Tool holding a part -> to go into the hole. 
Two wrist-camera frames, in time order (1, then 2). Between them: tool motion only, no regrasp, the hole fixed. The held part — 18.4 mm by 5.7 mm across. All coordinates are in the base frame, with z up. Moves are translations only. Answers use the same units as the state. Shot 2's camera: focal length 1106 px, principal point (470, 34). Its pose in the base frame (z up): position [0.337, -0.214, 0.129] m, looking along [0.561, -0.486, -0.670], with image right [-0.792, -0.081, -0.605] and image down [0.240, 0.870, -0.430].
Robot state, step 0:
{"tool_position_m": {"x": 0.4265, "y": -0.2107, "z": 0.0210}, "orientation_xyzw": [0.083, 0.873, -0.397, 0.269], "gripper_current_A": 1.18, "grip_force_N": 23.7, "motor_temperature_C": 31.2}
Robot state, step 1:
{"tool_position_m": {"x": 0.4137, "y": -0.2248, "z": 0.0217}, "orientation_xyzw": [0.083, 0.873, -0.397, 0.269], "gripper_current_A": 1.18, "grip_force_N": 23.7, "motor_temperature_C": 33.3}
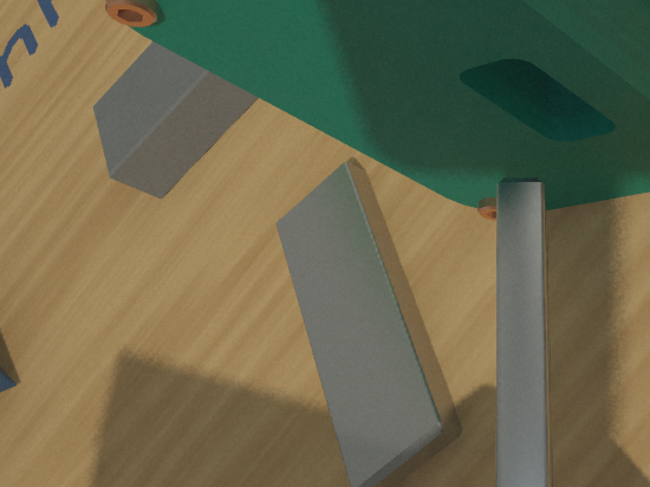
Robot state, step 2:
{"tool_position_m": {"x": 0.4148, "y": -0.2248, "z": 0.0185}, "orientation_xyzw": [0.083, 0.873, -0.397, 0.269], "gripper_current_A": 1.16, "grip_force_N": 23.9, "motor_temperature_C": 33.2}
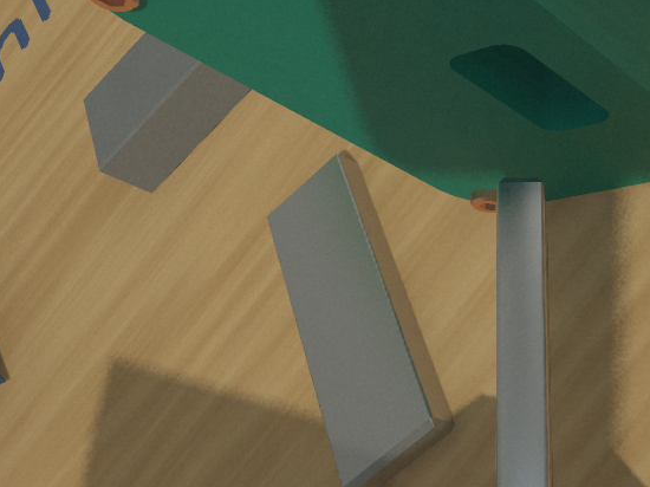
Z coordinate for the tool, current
0.0185
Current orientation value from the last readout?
[0.083, 0.873, -0.397, 0.269]
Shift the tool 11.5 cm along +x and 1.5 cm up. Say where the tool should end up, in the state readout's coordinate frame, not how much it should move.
{"x": 0.5298, "y": -0.2248, "z": 0.0335}
